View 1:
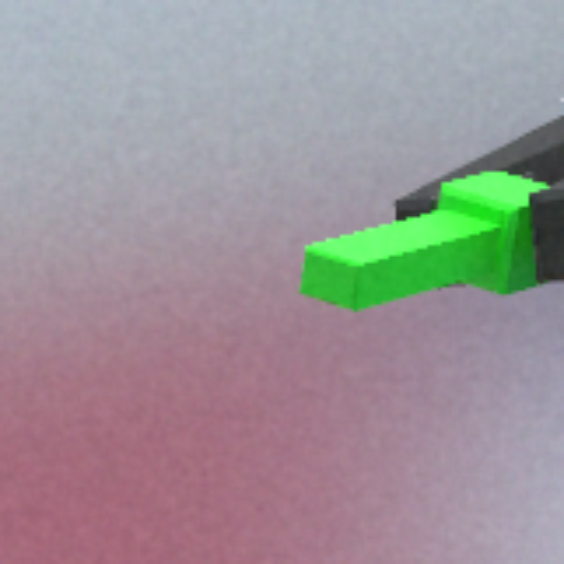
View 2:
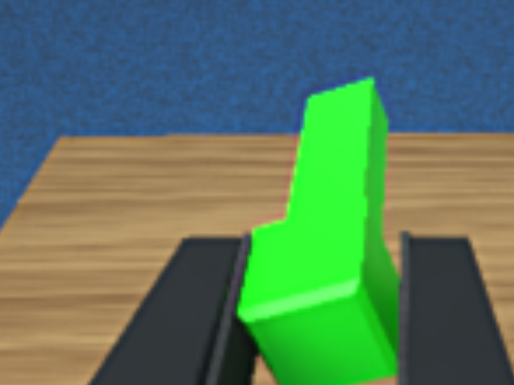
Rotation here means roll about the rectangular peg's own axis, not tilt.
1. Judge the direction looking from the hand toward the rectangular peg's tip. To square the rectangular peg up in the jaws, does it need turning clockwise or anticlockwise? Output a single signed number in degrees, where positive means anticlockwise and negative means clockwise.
-18
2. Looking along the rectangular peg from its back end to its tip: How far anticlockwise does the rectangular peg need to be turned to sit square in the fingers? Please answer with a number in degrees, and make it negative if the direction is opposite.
-18
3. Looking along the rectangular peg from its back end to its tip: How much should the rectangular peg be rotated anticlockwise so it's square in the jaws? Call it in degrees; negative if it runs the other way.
-18
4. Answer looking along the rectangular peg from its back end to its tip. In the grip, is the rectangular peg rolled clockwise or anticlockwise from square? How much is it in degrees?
18° anticlockwise
